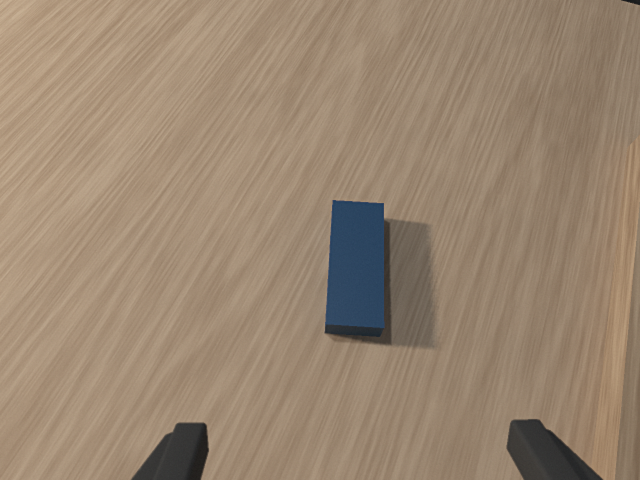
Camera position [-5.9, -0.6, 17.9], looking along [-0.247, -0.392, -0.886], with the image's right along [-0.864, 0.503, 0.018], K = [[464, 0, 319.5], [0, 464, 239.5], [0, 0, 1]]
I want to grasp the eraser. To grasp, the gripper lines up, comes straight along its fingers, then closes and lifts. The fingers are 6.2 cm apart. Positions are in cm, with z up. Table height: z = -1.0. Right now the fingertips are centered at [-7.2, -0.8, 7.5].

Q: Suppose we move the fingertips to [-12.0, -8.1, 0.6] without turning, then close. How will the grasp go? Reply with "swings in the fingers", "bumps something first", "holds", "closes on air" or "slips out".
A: closes on air
